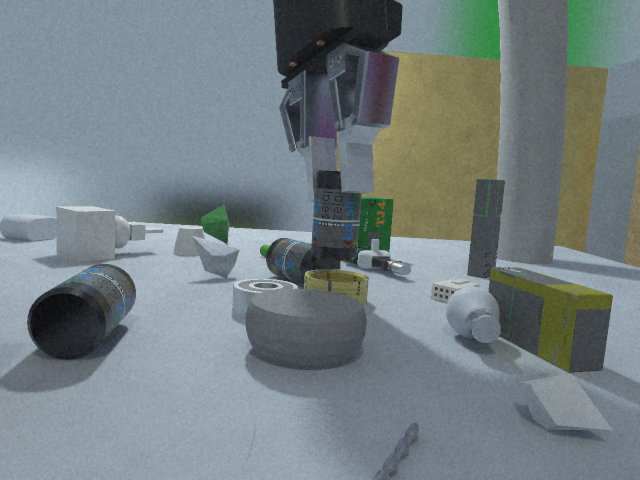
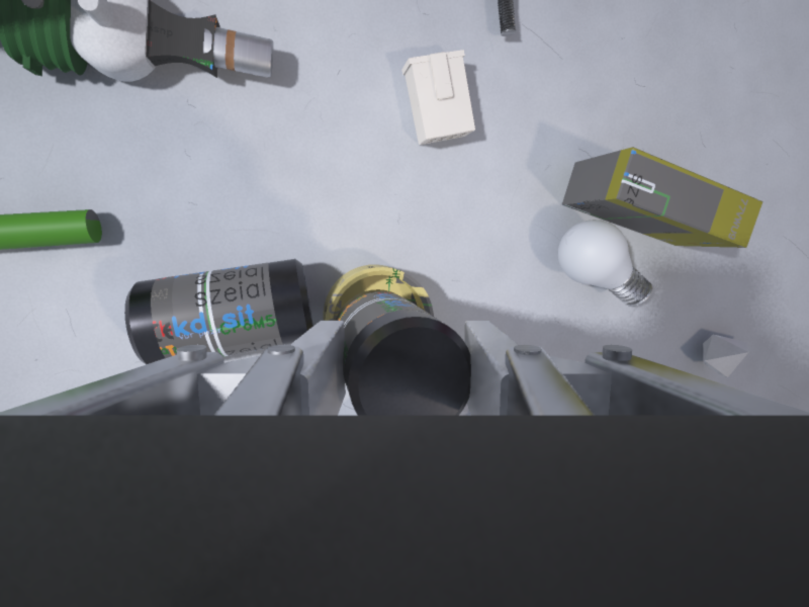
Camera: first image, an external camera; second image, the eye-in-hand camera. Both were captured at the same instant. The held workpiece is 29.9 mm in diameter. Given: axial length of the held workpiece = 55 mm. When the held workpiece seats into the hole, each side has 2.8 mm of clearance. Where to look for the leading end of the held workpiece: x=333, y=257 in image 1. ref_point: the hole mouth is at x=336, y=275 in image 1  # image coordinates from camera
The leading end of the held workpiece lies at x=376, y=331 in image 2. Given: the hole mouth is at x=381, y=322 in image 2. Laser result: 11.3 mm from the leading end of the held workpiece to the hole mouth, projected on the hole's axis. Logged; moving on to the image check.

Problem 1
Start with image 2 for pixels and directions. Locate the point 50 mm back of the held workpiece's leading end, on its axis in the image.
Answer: x=409, y=375

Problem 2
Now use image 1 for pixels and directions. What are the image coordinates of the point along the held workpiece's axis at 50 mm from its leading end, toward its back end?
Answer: x=338, y=179

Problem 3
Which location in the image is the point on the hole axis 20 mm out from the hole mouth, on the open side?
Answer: x=338, y=244

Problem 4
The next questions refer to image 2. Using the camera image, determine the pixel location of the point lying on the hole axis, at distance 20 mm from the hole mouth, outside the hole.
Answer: x=391, y=334

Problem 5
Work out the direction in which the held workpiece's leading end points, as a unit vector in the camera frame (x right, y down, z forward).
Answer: [-0.22, -0.15, 0.96]

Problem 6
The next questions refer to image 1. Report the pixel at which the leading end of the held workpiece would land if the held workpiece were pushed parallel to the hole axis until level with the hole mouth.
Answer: x=332, y=274

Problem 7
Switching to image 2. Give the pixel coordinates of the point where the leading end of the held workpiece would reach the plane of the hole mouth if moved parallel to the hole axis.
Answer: x=371, y=324
